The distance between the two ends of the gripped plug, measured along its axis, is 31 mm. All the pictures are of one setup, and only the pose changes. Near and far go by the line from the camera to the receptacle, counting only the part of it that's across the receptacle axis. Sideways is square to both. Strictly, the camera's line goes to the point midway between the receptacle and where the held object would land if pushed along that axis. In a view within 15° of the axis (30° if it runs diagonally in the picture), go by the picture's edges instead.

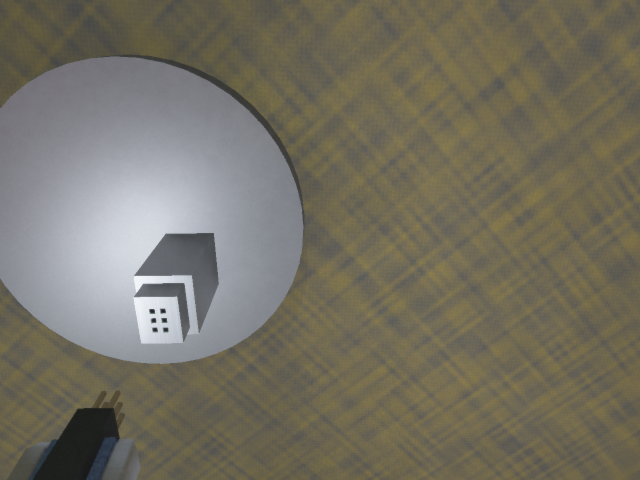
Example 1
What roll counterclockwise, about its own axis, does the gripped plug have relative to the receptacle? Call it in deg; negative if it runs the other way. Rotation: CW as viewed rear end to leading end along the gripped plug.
0
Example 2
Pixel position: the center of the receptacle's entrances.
[158, 320]
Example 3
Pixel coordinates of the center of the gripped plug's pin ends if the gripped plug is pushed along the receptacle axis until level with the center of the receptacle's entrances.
[159, 320]
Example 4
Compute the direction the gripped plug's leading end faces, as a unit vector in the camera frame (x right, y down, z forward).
[-0.02, -0.38, 0.93]

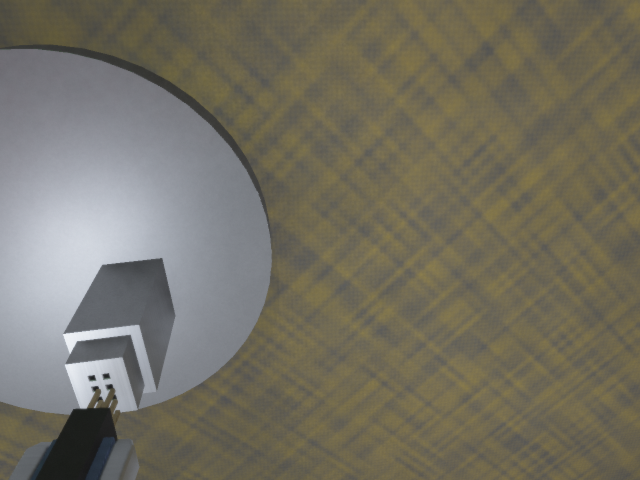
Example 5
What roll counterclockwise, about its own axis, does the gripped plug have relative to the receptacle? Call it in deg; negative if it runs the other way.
-3
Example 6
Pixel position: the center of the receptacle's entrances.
[102, 388]
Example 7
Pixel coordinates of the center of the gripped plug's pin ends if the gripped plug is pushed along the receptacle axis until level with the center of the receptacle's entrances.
[111, 393]
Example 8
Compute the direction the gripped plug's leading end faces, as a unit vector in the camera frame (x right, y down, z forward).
[-0.06, -0.43, 0.90]

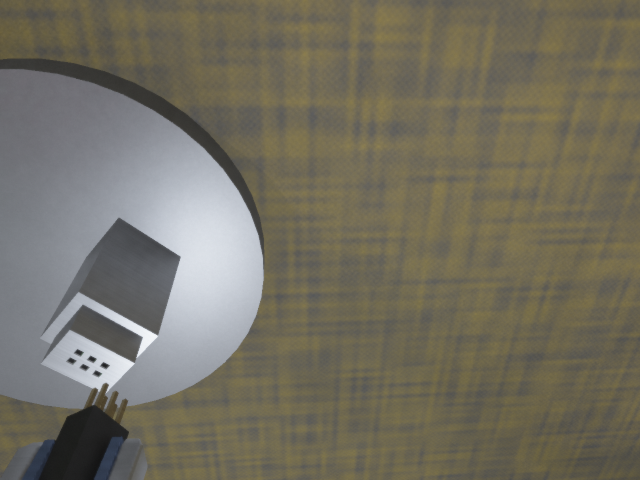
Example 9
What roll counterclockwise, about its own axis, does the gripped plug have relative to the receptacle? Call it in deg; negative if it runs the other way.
-18
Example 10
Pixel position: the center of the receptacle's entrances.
[88, 363]
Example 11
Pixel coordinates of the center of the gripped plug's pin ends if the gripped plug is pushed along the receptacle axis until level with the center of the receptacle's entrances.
[113, 385]
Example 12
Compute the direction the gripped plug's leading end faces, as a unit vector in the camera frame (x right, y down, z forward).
[-0.03, -0.56, 0.83]

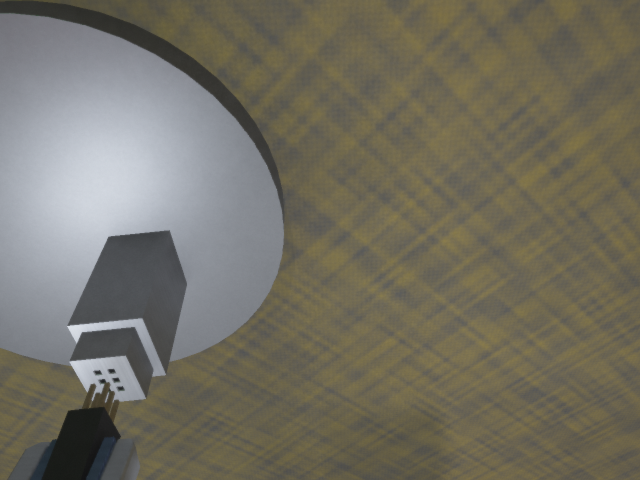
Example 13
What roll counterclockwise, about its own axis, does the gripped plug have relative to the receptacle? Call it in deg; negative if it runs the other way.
0
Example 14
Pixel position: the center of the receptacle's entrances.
[109, 380]
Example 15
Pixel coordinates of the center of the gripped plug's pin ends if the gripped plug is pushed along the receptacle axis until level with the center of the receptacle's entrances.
[109, 381]
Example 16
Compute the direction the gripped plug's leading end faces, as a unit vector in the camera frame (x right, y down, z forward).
[-0.06, -0.60, 0.80]
